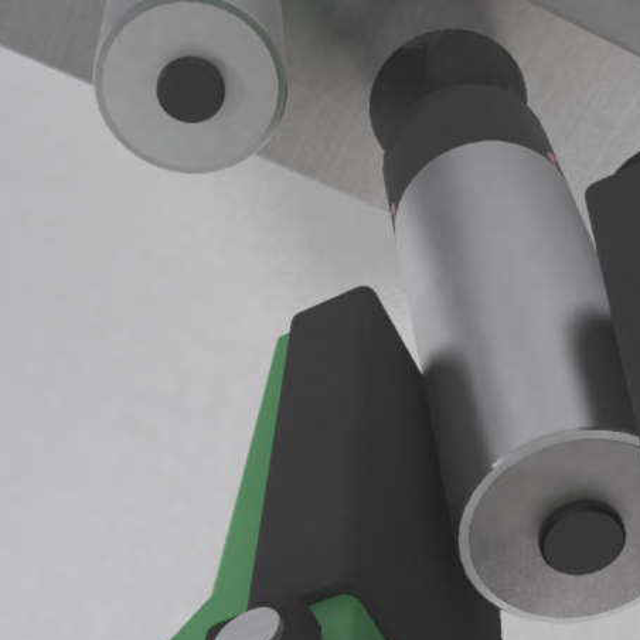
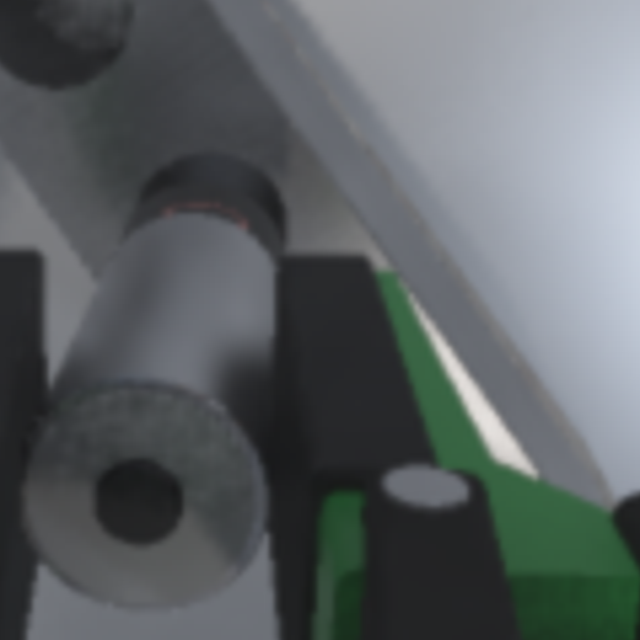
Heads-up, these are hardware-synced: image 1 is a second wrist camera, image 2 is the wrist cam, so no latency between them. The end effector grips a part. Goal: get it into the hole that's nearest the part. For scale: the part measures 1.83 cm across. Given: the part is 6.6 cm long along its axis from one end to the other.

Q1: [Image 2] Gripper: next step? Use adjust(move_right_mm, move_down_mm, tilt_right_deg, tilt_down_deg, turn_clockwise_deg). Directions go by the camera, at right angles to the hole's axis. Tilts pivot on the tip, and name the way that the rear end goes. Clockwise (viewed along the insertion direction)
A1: adjust(0.0, 0.0, 0, 0, 0)
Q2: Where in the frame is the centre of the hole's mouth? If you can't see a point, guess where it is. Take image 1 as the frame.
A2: [448, 106]
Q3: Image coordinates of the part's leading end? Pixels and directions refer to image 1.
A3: [466, 162]
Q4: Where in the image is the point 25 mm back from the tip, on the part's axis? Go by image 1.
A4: [499, 272]
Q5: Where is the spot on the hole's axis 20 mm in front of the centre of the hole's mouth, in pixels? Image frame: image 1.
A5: [471, 179]
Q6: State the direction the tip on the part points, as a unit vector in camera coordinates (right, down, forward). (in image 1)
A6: [-0.10, -0.55, 0.83]
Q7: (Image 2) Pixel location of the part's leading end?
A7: [201, 261]
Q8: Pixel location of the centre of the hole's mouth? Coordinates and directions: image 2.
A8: [209, 228]
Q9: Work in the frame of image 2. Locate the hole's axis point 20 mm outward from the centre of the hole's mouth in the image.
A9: [198, 271]
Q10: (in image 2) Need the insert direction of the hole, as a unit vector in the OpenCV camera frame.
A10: [0.16, -0.25, 0.95]
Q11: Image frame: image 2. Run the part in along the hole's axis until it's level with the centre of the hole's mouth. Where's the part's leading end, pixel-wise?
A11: [209, 228]
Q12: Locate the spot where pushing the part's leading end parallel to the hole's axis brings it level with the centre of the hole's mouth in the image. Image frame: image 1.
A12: [448, 106]
